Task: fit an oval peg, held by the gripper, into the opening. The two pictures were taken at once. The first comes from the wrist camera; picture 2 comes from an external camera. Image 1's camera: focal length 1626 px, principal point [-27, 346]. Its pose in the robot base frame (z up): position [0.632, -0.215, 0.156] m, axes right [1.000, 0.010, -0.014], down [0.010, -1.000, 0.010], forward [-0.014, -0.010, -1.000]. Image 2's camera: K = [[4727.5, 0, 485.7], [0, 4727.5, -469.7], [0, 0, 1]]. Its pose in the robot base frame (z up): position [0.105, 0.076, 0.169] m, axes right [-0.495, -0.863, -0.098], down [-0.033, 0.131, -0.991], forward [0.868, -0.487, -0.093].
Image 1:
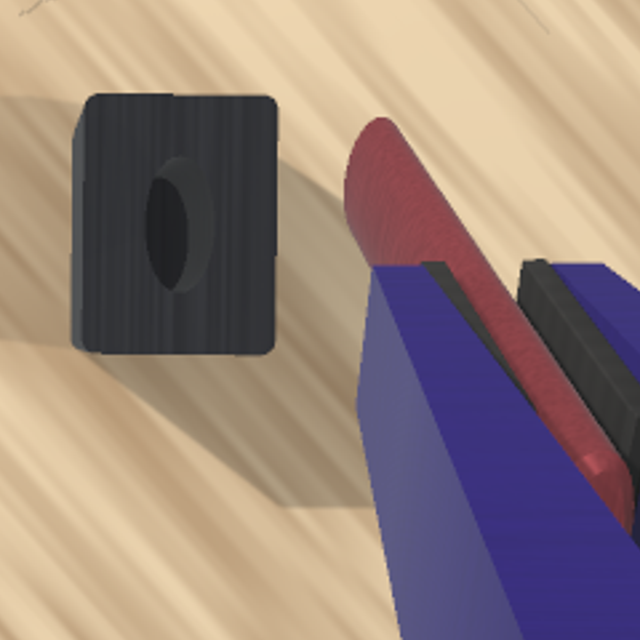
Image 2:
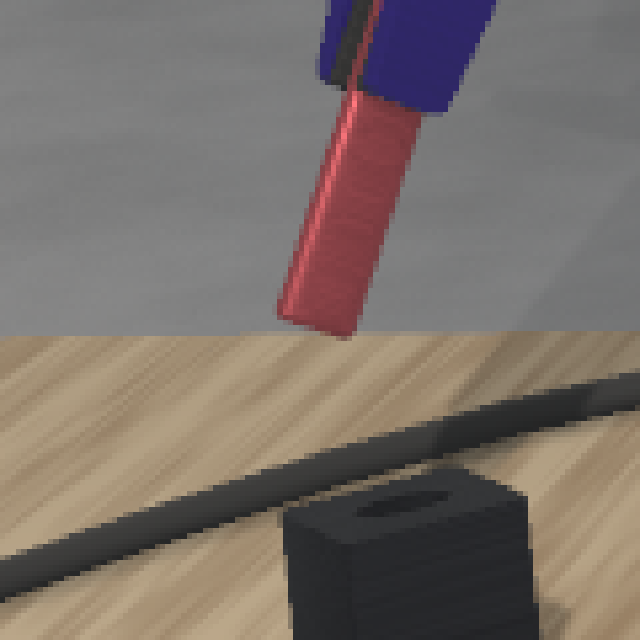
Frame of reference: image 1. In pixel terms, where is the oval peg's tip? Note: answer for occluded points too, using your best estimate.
[372, 177]
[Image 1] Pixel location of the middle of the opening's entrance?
[179, 224]
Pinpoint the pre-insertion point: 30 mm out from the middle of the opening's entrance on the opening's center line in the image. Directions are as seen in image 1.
[218, 202]
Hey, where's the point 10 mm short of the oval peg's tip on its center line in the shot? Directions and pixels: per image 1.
[398, 222]
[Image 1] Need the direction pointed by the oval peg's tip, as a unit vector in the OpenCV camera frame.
[-0.01, -0.48, 0.88]
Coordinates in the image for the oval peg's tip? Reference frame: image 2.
[312, 329]
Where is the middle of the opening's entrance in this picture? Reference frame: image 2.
[402, 503]
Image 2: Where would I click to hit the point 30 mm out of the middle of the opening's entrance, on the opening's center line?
[380, 283]
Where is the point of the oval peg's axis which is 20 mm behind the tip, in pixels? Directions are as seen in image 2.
[358, 187]
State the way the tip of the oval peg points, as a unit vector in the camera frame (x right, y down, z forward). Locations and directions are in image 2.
[-0.30, 0.94, -0.17]
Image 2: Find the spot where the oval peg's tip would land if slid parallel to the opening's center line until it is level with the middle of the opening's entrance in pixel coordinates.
[328, 485]
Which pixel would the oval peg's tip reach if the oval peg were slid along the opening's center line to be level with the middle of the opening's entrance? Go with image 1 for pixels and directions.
[325, 197]
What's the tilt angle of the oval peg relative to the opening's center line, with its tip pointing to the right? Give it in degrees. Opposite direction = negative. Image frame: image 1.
-1
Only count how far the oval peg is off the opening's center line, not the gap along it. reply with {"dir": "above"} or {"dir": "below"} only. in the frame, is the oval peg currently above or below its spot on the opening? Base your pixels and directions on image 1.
{"dir": "above"}
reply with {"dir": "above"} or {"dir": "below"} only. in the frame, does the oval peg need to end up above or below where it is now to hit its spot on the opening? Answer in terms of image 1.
{"dir": "below"}
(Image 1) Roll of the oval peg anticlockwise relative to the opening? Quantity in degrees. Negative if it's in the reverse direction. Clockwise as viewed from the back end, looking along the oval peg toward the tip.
+1
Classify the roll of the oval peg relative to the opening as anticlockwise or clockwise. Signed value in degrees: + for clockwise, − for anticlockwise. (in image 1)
-1
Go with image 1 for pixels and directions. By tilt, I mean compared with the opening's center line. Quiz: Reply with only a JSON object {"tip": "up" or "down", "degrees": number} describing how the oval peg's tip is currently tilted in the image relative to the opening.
{"tip": "up", "degrees": 28}
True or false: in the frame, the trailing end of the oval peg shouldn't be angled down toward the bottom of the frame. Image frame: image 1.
True
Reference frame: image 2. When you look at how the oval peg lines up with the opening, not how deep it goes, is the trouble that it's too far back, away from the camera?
Yes
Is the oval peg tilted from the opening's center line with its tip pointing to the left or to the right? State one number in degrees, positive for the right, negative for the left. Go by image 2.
-24
